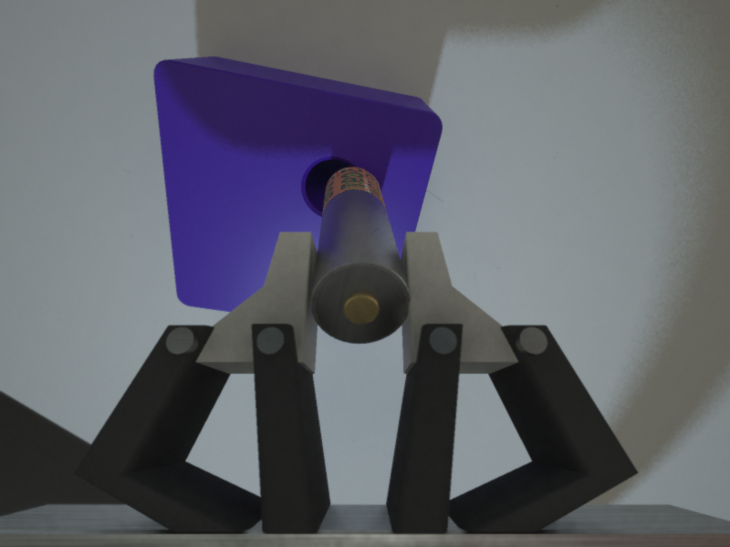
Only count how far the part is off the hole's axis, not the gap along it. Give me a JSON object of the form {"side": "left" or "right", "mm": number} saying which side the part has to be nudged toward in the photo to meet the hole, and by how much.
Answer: {"side": "left", "mm": 7}

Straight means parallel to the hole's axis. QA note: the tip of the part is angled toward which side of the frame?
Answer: Left

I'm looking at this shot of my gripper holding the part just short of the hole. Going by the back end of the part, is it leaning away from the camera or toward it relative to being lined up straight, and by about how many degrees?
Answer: Toward the camera, 2°

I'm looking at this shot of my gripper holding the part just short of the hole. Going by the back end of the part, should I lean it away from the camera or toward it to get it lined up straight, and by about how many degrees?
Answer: Away from the camera, 2°
